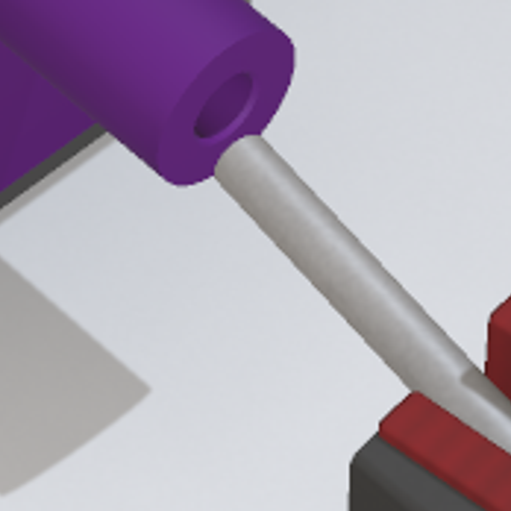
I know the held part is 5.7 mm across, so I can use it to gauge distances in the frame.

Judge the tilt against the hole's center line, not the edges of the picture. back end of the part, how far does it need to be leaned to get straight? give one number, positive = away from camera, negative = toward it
+3°

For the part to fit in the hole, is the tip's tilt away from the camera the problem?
Yes

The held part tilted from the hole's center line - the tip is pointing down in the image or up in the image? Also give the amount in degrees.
6° up

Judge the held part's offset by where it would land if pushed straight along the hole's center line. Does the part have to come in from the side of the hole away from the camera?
No

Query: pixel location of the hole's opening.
(226, 108)

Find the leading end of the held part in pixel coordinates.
(239, 159)

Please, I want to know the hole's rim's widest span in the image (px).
79

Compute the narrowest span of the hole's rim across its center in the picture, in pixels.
36

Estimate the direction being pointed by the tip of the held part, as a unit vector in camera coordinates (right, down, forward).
[-0.60, -0.67, 0.45]

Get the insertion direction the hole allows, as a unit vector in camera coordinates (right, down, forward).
[-0.69, -0.60, 0.40]

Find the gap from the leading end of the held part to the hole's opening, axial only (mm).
9.2

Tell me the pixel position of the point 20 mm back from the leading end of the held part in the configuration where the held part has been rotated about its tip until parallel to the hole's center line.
(395, 289)

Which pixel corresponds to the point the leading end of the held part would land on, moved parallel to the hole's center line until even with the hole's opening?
(170, 101)

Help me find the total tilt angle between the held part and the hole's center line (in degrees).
7
